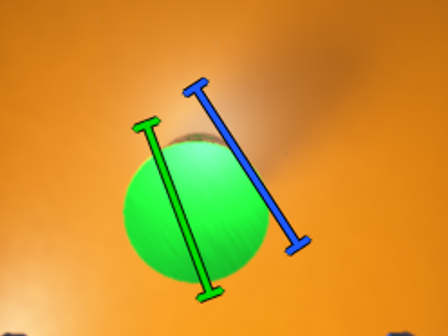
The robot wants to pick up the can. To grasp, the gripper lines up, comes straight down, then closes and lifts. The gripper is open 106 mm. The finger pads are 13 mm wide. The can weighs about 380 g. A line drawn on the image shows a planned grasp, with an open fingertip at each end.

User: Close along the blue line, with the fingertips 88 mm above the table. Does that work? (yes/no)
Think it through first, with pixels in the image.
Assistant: Open fingertips: (195, 87) and (298, 245)
Way in: clear.
The fingers overlap it by 22 mm from their tips.
They meet a corner or a slope.
That's too steep for friction to hold.
Answer: no
